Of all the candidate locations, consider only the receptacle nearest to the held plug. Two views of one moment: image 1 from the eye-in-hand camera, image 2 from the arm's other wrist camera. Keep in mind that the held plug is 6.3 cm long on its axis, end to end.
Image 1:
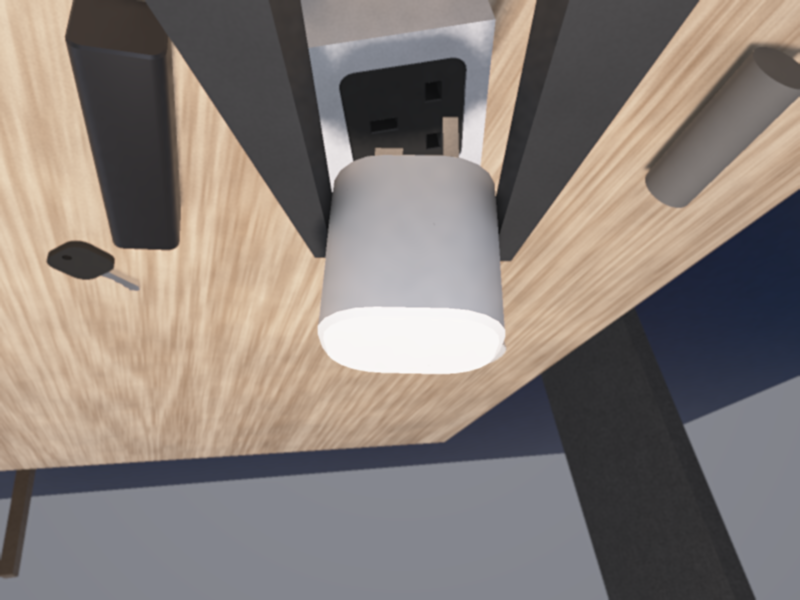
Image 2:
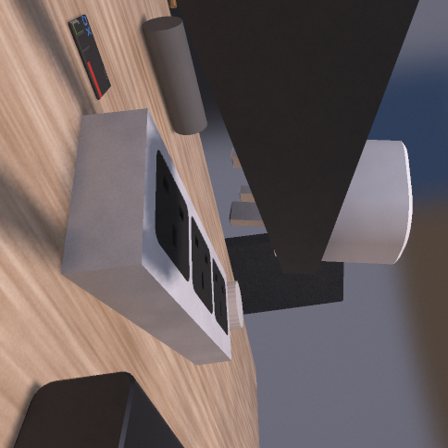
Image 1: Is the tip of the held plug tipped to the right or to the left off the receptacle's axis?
right
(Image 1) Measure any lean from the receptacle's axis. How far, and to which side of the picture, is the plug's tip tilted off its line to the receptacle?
11° to the right
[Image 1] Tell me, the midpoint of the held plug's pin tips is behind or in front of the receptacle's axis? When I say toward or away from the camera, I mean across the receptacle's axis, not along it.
in front
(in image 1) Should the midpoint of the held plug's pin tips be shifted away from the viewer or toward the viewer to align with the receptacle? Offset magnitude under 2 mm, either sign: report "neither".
away
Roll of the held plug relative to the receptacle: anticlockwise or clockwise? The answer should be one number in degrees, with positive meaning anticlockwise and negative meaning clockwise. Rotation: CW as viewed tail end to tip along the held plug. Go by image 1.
-3
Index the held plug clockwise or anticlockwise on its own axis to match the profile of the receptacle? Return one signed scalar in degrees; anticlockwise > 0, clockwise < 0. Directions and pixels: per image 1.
3
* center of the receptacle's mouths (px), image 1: (405, 122)
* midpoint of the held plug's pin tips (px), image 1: (414, 152)
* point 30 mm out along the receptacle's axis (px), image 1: (421, 190)
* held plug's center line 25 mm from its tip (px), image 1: (413, 221)
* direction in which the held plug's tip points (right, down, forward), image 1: [0.03, -0.88, 0.47]
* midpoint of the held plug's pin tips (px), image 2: (233, 196)
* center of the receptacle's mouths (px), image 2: (174, 219)
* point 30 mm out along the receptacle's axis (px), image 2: (247, 210)
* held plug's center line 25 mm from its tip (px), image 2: (299, 199)
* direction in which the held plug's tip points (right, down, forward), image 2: [-1.00, -0.04, 0.03]
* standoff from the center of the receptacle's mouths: 26.2 mm
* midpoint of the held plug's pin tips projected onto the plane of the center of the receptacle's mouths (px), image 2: (164, 205)
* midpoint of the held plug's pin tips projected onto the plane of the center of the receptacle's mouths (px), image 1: (400, 91)
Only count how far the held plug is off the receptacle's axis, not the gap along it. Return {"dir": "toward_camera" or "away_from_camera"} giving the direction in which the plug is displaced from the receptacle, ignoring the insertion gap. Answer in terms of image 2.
{"dir": "toward_camera"}
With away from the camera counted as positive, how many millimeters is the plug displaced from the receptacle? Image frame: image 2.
-11.4 mm
